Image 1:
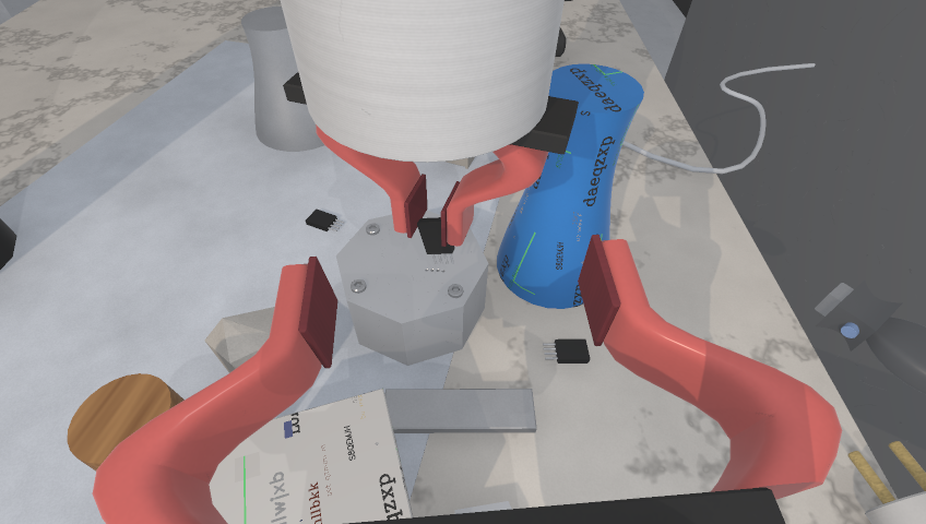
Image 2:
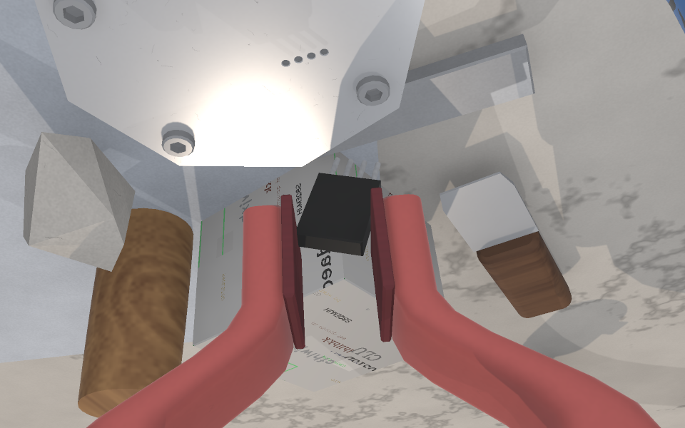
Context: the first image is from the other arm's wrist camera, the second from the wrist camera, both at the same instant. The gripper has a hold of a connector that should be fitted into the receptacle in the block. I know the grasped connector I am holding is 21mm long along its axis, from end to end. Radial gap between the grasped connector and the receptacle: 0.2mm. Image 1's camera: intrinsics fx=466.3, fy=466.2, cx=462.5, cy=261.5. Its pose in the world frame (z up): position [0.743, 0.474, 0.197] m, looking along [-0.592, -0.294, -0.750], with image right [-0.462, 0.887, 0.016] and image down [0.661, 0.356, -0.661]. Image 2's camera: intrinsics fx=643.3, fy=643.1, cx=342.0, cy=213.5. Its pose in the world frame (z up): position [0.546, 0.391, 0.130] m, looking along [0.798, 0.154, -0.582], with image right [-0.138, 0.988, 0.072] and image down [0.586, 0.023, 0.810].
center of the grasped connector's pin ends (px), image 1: (444, 263)
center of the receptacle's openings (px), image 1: (435, 270)
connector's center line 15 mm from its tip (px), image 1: (435, 232)
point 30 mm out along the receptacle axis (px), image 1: (432, 222)
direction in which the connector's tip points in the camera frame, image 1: [0.23, 0.80, 0.55]
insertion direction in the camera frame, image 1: [-0.02, 0.66, 0.75]
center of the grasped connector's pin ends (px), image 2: (357, 161)
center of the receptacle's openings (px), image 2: (304, 57)
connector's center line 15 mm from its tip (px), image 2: (337, 219)
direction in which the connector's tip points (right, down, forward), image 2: [0.24, -0.70, 0.68]
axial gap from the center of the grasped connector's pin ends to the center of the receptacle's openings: 18.1 mm
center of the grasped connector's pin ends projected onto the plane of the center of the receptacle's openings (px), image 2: (349, 92)
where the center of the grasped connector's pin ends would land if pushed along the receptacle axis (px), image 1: (445, 290)
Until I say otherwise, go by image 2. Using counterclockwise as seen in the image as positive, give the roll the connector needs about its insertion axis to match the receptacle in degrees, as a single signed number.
13
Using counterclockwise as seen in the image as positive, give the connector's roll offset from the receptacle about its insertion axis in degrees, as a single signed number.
-13
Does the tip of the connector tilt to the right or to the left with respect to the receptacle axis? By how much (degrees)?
17 deg right
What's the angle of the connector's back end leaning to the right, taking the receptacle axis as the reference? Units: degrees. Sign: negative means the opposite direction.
-17
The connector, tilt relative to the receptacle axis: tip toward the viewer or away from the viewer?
away
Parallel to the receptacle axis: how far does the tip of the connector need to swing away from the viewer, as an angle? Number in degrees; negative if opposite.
-10
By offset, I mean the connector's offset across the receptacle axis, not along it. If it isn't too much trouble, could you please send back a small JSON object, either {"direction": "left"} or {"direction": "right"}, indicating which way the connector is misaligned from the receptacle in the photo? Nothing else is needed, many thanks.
{"direction": "right"}
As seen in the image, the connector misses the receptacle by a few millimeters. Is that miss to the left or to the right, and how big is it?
To the right, 8.1 mm
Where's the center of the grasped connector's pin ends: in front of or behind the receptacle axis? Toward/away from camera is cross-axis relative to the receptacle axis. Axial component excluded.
behind
